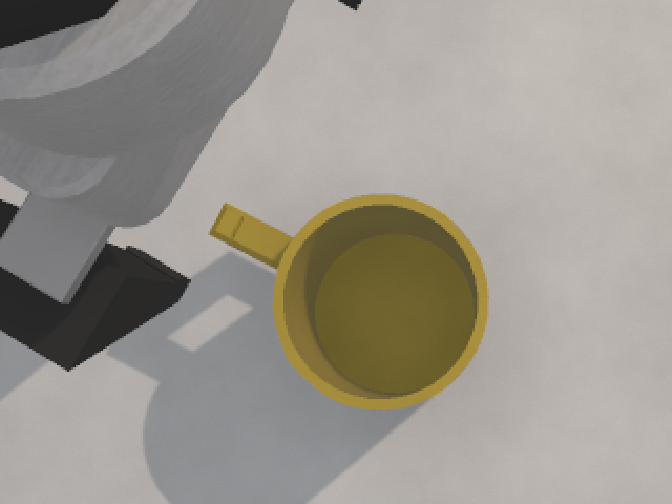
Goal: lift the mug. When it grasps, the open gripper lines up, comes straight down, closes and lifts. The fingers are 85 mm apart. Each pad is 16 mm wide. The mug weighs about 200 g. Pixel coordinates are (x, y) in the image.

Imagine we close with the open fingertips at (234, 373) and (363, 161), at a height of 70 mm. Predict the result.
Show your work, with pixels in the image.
Way in: clear.
The fingers overlap it by 26 mm from their tips.
Width at the pads: 47 mm
Once gripped, the pads press on it head-on.
Weight: about 200 g
Center of mass: (373, 300), 24 mm horizontally from the middle of where it's gripped
The pads can hold that.
Answer: It's held firmly, and lifts cleanly.
